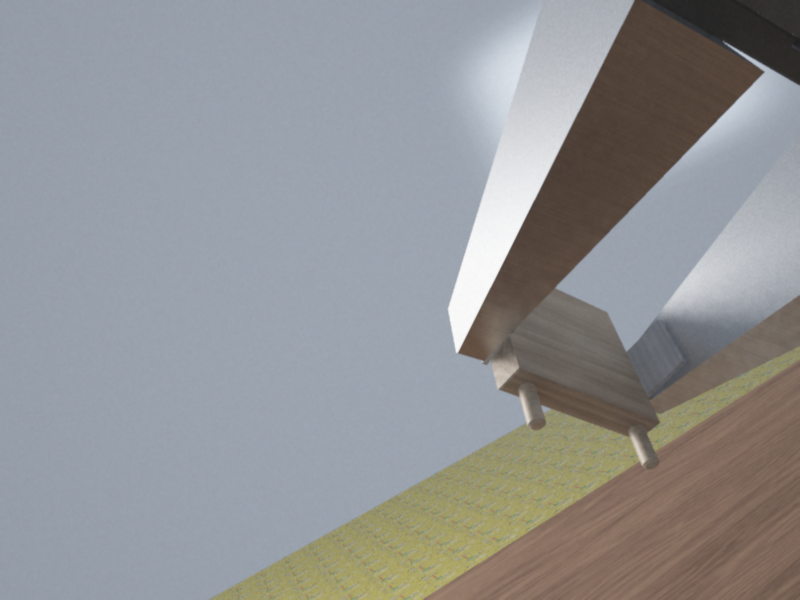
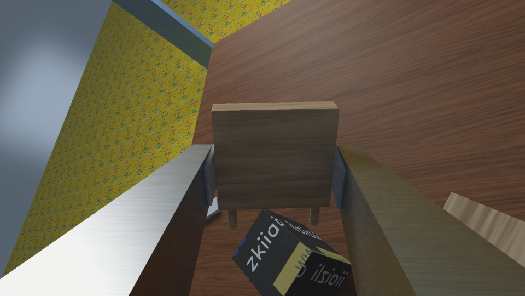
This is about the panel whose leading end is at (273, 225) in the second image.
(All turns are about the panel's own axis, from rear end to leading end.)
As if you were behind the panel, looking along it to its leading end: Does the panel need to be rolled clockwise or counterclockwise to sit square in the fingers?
clockwise

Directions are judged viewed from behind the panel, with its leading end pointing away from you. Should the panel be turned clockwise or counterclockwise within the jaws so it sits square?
clockwise
